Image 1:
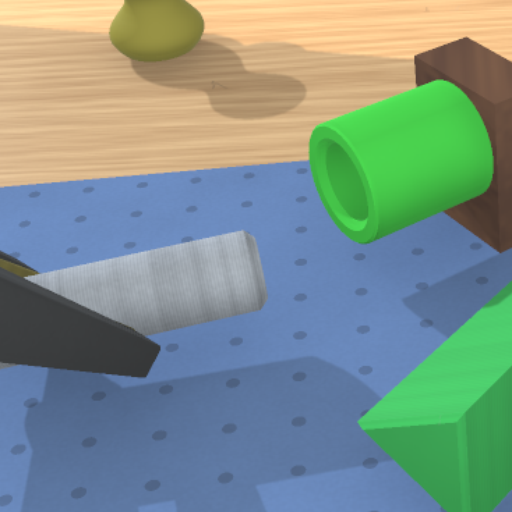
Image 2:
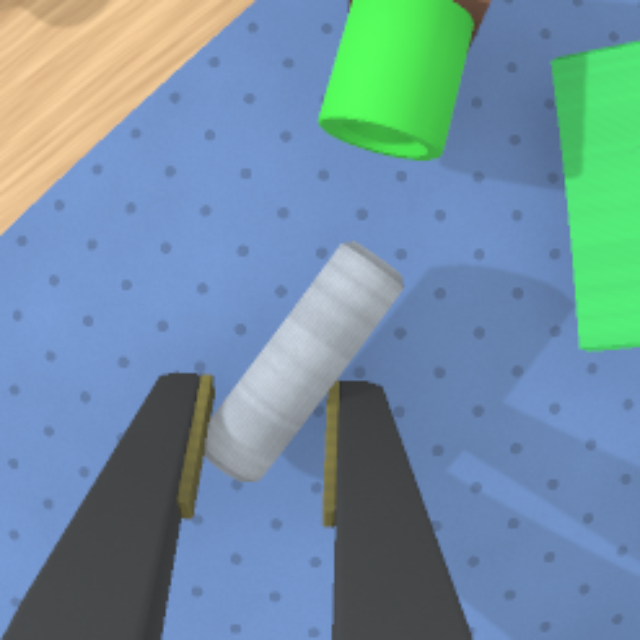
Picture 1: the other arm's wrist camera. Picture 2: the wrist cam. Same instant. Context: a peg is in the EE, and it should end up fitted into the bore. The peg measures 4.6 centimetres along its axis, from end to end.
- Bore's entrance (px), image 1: [341, 185]
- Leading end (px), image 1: [261, 267]
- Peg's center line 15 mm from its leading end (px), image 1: [170, 288]
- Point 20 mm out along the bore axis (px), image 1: [237, 226]
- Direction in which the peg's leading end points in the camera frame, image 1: [0.96, -0.21, 0.19]
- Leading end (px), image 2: [377, 258]
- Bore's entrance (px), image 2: [379, 140]
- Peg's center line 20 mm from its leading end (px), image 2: [310, 350]
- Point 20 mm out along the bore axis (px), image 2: [349, 252]
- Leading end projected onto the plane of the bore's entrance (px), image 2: [405, 154]
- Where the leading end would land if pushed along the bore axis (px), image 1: [359, 225]

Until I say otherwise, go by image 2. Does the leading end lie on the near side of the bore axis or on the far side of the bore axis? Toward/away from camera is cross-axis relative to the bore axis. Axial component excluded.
Far side

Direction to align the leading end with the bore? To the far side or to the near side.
Near side

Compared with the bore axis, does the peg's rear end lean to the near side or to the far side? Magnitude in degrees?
2° to the far side

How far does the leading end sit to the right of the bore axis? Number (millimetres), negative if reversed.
5.1
